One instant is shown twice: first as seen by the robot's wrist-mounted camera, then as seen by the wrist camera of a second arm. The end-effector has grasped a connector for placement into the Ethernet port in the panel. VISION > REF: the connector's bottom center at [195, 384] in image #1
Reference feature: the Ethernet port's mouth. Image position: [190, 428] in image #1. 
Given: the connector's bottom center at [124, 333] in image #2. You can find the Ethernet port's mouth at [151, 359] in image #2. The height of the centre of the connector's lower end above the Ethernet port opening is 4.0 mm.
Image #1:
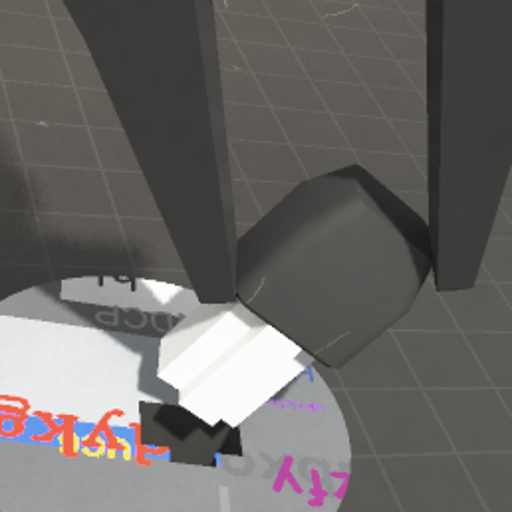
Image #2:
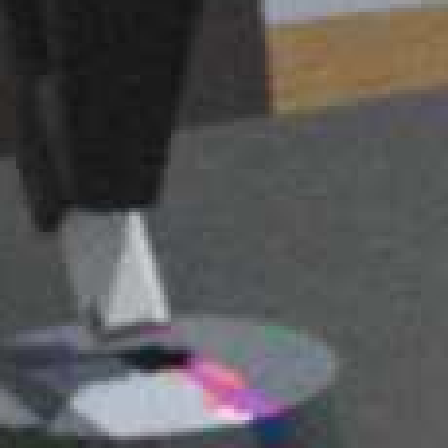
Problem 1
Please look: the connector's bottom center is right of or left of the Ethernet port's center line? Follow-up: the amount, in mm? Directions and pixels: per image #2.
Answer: left, 3 mm
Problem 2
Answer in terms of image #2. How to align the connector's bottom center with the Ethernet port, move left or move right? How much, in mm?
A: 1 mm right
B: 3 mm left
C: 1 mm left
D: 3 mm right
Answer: D
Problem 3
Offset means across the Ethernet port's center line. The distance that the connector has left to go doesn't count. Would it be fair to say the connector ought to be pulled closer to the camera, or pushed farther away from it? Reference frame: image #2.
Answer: pushed
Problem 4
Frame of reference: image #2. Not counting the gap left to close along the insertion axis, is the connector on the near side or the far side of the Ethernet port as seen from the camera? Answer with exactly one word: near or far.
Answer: near
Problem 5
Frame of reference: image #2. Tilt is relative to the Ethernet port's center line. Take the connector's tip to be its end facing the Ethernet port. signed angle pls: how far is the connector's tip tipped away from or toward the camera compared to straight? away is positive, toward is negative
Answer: -26°
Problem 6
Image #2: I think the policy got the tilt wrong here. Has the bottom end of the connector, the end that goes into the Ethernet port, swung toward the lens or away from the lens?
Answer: toward
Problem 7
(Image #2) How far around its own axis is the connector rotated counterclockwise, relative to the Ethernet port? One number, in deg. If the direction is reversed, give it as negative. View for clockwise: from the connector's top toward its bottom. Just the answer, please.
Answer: -7
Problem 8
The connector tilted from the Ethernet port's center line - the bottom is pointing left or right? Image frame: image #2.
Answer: right
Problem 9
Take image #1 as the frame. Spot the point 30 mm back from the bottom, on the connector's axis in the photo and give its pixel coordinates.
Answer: [380, 224]
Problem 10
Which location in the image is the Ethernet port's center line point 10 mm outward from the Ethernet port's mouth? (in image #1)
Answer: [212, 365]
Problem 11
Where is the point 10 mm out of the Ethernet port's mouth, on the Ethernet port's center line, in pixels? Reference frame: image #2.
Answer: [140, 281]
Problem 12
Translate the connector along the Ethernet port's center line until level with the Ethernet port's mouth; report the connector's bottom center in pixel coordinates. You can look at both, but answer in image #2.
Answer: [128, 363]
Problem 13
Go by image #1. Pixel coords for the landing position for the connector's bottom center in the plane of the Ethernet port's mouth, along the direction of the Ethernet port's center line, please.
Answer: [187, 408]
